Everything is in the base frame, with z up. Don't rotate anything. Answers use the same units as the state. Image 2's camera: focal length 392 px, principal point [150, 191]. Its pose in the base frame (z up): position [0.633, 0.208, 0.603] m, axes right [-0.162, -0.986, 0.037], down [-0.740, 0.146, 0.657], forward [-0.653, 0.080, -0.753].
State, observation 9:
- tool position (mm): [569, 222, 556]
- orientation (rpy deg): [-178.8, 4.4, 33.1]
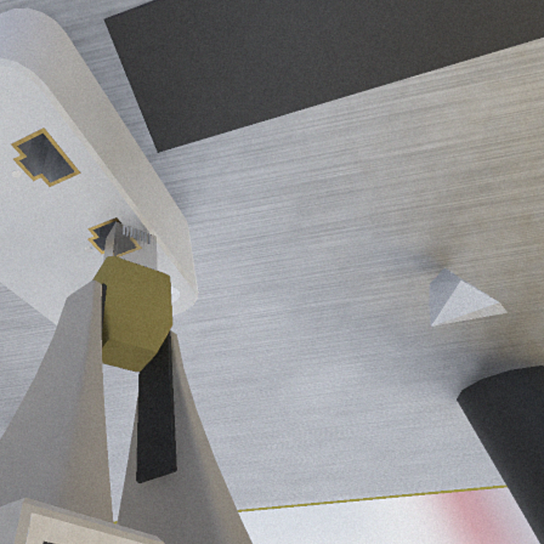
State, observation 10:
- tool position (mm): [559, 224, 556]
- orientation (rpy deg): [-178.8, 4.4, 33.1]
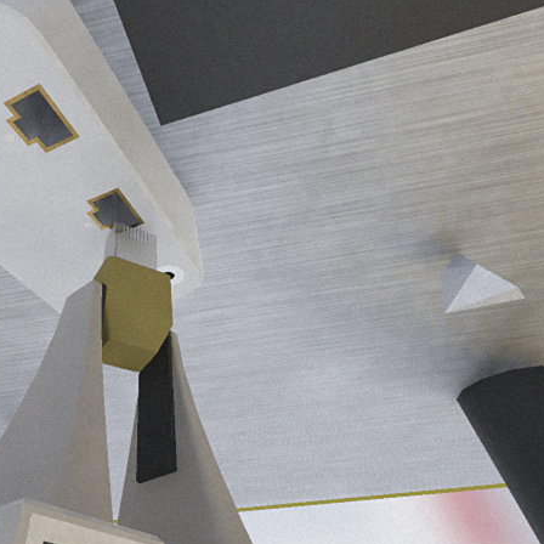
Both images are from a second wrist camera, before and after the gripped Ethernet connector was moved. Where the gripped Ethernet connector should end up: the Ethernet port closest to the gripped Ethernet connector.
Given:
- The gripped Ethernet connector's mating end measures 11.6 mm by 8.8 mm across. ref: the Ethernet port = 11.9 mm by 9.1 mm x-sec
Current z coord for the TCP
556 mm
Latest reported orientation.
[-178.8, 4.4, 33.1]
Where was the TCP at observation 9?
[569, 222, 556]
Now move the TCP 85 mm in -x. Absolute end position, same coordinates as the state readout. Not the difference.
[474, 224, 556]
